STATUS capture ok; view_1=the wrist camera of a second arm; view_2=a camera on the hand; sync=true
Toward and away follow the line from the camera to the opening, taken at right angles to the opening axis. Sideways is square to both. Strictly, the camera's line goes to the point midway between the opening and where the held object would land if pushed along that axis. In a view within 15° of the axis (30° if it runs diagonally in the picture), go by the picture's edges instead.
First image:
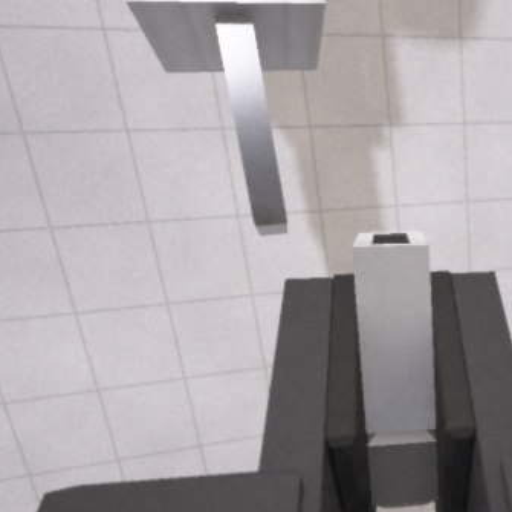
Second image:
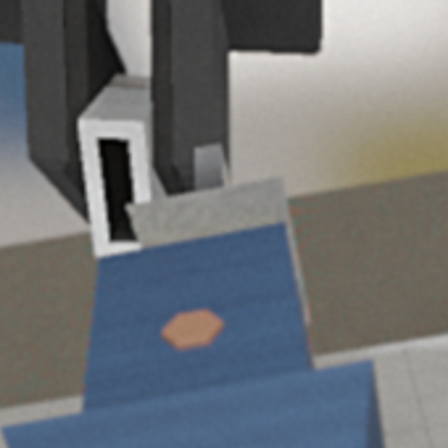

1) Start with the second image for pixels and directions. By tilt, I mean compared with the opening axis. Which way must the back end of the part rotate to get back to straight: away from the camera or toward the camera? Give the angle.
Toward the camera, 5°

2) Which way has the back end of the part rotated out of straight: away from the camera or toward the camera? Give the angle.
Away from the camera, 5°

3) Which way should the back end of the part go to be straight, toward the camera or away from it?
Toward the camera, by 5°.

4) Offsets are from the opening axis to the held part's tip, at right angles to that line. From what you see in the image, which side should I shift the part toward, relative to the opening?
The left

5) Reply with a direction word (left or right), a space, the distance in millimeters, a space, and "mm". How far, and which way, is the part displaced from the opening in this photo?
right 8.4 mm

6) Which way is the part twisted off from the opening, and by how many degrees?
Counterclockwise, 10°

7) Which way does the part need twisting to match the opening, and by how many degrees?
Clockwise, 10°

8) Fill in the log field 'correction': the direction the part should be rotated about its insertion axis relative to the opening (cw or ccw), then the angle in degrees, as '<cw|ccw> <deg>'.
cw 10

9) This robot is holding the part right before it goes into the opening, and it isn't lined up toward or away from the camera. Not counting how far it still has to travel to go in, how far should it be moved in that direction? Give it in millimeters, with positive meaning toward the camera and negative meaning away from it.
-5.0 mm

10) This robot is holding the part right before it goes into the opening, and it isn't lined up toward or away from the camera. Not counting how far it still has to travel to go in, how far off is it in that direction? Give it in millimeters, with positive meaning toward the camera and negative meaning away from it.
+5.0 mm

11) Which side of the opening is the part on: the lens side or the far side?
the lens side

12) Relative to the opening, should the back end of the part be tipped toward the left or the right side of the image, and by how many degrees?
Toward the left side, 9 degrees
